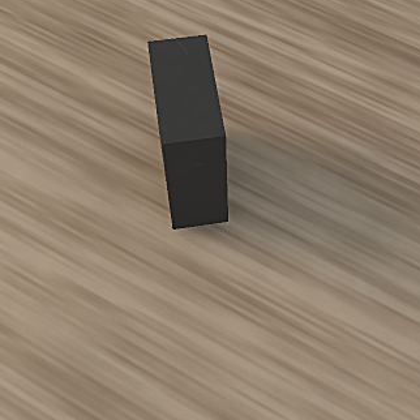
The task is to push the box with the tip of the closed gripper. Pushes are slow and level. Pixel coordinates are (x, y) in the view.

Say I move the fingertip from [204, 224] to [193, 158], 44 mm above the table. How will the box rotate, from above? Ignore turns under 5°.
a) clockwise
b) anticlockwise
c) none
c
